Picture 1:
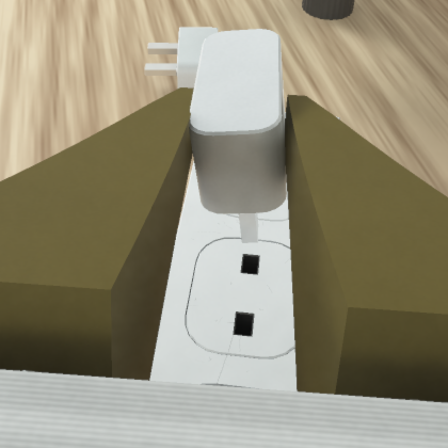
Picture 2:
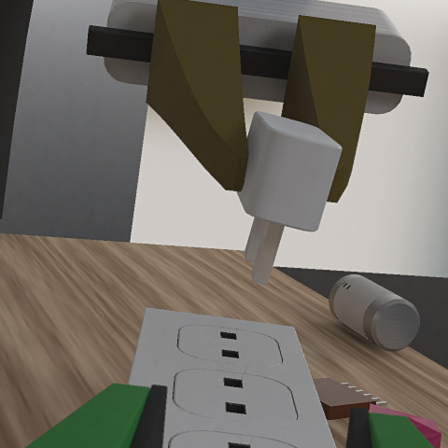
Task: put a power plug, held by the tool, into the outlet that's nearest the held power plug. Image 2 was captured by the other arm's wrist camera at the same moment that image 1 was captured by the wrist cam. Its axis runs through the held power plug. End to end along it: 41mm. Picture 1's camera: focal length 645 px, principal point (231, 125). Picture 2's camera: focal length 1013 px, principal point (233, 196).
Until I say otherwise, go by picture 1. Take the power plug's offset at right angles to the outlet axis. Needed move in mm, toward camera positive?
0.8 mm
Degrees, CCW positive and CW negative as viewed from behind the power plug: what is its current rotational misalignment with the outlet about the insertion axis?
3.3°
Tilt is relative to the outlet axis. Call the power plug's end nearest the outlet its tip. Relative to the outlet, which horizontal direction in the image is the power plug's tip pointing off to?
Right
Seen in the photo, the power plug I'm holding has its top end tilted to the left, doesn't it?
Yes
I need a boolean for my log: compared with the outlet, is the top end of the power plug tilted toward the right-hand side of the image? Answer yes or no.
no
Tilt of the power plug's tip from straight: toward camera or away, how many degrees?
Toward, 3.0°
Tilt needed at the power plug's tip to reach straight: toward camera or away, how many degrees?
Away, 3.0°
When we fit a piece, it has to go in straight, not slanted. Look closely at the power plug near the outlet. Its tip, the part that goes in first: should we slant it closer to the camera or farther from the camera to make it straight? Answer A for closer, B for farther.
B
